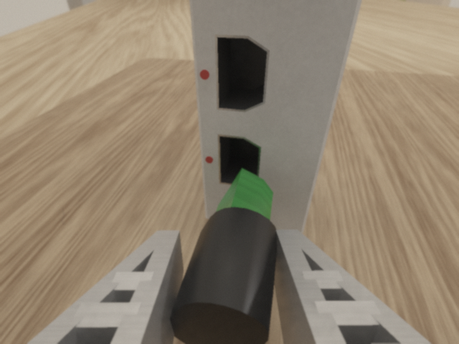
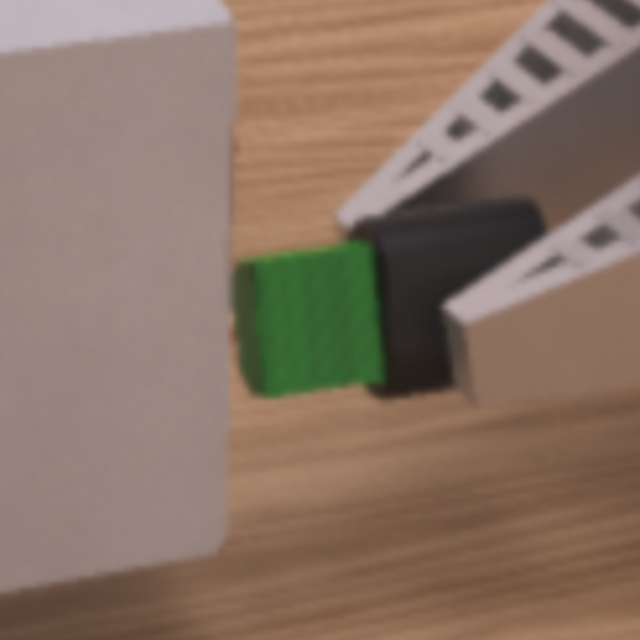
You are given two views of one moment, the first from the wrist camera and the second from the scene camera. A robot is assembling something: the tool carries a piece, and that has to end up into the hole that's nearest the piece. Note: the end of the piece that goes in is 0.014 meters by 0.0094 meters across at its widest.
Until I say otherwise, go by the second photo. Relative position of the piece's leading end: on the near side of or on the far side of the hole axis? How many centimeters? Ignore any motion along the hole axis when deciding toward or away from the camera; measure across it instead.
0.54 cm to the far side
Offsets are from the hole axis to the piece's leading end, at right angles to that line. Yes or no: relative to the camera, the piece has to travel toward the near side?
Yes
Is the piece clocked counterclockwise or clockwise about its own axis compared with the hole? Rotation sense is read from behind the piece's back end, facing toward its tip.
Clockwise
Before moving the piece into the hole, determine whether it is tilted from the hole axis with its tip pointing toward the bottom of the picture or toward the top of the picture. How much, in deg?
1° up
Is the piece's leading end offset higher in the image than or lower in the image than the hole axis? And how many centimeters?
0.33 cm lower
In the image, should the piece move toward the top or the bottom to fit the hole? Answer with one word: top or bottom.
top
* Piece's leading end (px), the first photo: (246, 195)
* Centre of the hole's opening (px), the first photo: (238, 162)
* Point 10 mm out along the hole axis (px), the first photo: (231, 188)
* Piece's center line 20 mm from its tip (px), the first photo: (230, 266)
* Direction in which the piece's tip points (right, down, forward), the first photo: [0.20, -0.60, 0.78]
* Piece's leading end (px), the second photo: (246, 327)
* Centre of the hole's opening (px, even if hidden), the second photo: (202, 301)
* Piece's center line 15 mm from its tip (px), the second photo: (384, 307)
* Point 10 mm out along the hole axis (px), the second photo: (297, 287)
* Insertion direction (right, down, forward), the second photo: [-0.90, 0.07, -0.43]
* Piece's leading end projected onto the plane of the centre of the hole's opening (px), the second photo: (193, 336)
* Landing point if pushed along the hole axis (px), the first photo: (249, 181)
